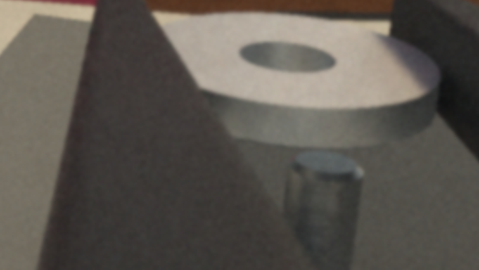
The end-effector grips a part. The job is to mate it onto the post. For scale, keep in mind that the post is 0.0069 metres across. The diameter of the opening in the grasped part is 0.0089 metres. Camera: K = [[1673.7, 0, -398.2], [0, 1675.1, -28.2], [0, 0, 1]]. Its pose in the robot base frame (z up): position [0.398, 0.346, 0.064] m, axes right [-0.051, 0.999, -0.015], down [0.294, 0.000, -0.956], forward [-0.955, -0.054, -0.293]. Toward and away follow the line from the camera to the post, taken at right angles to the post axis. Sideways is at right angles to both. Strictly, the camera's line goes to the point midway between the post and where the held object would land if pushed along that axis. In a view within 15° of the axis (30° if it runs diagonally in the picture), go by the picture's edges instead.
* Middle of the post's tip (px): (326, 161)
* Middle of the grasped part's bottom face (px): (282, 96)
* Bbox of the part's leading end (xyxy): [139, 50, 433, 151]
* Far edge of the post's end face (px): (327, 151)
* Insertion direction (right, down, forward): [0.02, 0.96, 0.29]
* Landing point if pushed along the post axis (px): (275, 158)
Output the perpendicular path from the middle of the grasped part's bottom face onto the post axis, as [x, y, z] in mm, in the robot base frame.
[0.7, 4.6, 0.0]
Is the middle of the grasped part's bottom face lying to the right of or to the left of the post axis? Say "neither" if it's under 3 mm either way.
Left
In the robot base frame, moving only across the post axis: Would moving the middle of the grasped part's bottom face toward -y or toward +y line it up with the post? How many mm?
+y, 4.6 mm
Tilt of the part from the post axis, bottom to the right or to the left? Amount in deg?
0°
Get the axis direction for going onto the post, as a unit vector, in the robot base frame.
[0.00, 0.00, -1.00]
